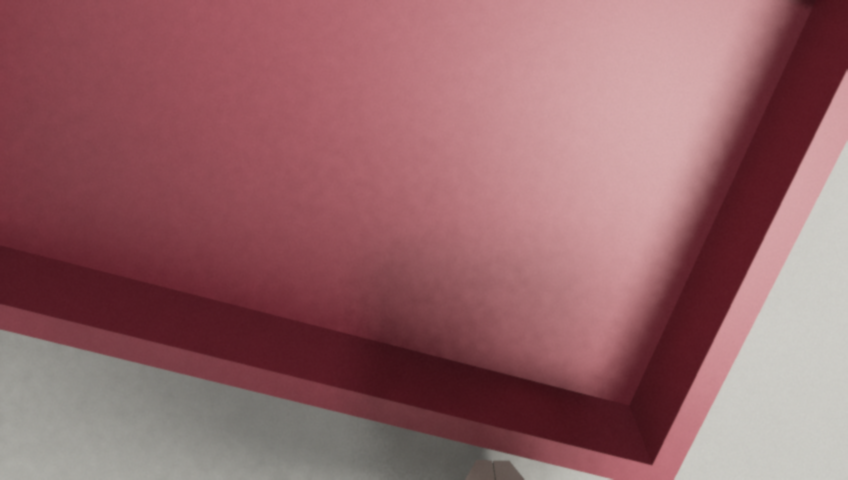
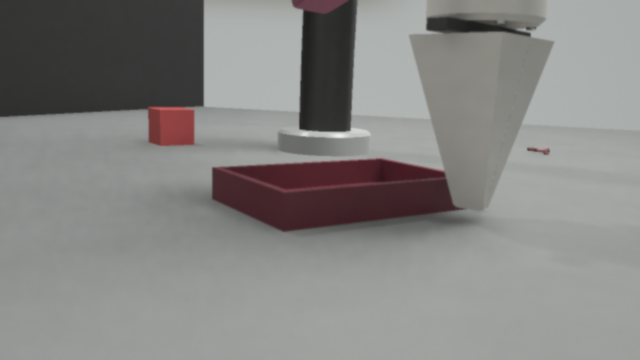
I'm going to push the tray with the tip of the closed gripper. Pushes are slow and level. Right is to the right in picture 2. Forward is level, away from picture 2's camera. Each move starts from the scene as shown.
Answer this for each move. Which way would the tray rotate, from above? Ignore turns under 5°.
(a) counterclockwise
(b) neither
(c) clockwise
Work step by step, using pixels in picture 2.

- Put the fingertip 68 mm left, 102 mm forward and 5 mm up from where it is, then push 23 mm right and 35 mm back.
Center of mass: (341, 194)
Path: (332, 166) to (371, 175)
Looking along the push, its line passes 38 mm left of the center of mass.
Pushing on the left turns it clockwise.
Answer: c

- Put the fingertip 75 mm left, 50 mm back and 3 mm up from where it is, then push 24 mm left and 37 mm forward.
Center of mass: (341, 194)
Path: (325, 221) to (275, 201)
Looking along the push, its line passes 51 mm left of the center of mass.
Pushing on the left turns it clockwise.
Answer: c

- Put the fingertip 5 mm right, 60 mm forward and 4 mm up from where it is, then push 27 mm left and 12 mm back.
Center of mass: (341, 194)
Path: (454, 182) to (412, 184)
Looking along the push, its line passes 1 mm right of the center of mass.
That leaves almost no lever to turn it.
Answer: b

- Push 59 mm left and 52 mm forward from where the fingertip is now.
Center of mass: (341, 194)
Path: (470, 208) to (349, 186)
Looking along the push, its line passes 22 mm right of the center of mass.
Pushing on the right turns it counterclockwise.
Answer: a

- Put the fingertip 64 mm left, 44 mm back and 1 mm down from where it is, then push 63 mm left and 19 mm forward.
Center of mass: (341, 194)
Path: (349, 226) to (212, 212)
Looking along the push, its line passes 69 mm left of the center of mass.
Pushing on the left turns it clockwise.
Answer: c
